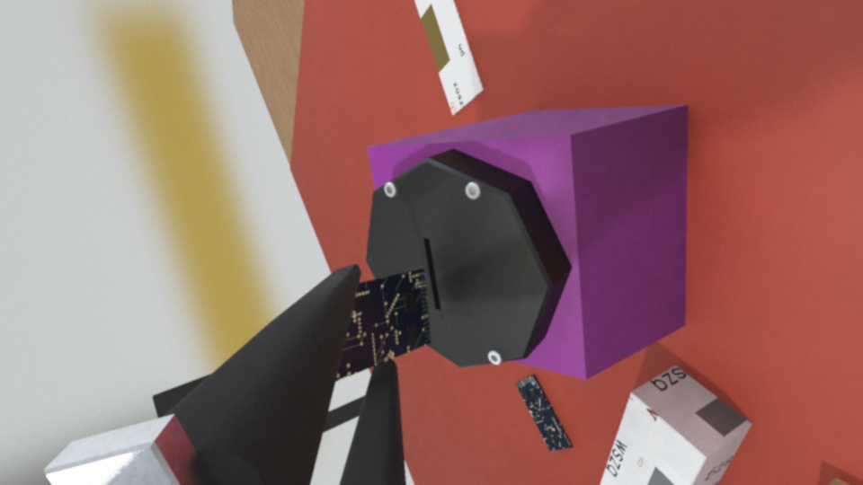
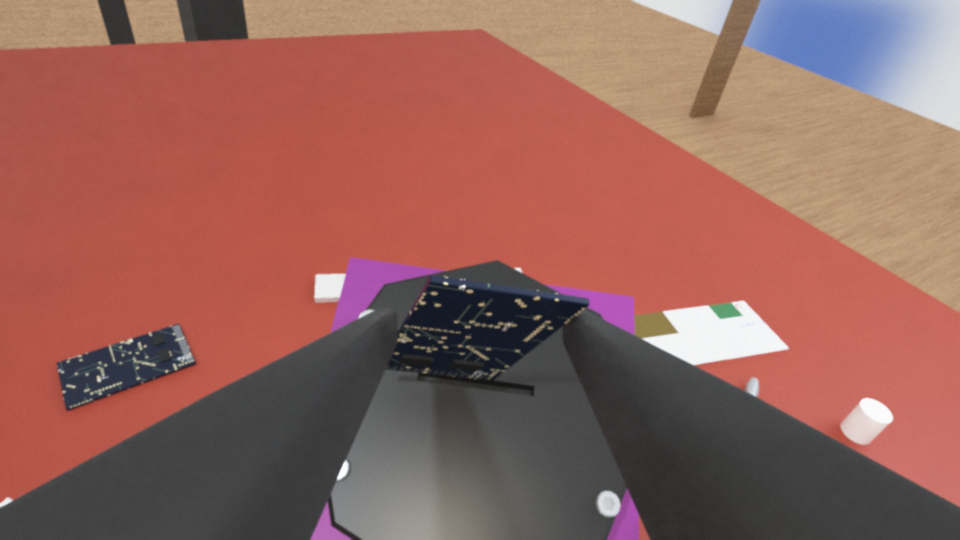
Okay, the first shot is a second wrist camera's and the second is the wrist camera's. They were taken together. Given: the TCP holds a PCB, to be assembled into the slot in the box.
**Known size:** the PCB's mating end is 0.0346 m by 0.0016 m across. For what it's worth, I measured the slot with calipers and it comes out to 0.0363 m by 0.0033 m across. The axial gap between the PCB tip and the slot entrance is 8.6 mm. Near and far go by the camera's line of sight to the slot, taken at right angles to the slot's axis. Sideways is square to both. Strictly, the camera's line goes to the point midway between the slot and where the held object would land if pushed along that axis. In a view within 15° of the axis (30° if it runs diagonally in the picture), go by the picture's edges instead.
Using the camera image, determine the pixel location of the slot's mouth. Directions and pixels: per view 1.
(432, 274)

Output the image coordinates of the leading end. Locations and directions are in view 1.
(426, 305)

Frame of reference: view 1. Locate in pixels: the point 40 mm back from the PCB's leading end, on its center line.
(361, 326)

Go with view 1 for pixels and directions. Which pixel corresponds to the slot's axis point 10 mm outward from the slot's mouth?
(419, 283)

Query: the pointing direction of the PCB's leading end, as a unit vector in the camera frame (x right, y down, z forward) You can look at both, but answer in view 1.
[0.64, -0.10, 0.76]

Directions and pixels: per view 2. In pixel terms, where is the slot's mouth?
(476, 383)

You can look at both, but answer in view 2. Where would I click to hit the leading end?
(438, 372)

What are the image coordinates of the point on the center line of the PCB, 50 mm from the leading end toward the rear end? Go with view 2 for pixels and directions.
(497, 307)

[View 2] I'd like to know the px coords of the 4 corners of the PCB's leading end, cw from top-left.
(379, 363), (493, 375), (493, 380), (379, 369)

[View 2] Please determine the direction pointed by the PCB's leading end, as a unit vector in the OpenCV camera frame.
[-0.32, 0.44, 0.84]

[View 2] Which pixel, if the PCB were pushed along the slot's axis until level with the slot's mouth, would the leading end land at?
(437, 380)

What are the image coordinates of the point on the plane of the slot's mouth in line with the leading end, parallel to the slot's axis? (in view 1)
(437, 298)

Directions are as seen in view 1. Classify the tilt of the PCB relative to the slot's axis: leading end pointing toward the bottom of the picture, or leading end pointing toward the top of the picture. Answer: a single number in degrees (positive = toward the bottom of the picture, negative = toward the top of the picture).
13

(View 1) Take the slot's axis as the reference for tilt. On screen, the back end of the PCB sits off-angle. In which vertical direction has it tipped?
Up

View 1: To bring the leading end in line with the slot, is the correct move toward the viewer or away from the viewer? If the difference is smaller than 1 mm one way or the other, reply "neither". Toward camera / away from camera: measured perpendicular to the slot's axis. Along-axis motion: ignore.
toward

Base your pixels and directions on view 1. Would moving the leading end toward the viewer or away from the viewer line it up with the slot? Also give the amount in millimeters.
toward, 6.0 mm

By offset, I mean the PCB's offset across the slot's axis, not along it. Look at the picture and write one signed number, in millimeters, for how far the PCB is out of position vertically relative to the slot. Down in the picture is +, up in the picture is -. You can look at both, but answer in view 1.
+10.3 mm

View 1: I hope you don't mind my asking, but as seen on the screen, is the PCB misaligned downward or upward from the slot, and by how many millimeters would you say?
Downward, 10.3 mm

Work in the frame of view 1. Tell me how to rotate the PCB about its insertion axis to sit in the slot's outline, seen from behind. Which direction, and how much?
Clockwise, 6 degrees

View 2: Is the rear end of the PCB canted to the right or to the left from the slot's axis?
right

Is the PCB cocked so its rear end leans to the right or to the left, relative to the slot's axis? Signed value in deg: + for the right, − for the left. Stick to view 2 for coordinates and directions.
14
